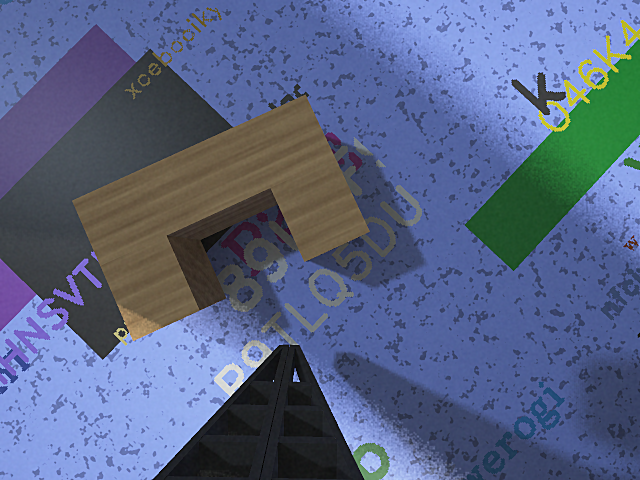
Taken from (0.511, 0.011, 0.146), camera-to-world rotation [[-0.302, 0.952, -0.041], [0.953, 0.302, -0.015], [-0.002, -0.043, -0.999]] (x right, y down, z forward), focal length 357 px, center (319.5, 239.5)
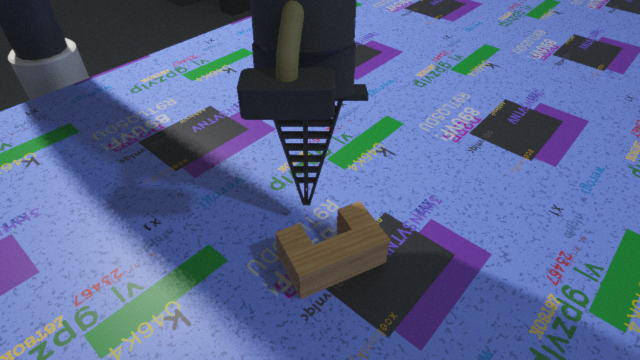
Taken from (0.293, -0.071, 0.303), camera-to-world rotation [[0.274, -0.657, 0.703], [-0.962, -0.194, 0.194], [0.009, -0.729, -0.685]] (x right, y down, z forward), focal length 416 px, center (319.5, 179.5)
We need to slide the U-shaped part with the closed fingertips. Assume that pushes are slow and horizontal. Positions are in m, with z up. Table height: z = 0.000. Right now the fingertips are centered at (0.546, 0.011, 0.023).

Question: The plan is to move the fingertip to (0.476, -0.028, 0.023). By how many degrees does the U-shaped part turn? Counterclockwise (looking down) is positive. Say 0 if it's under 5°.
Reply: 29
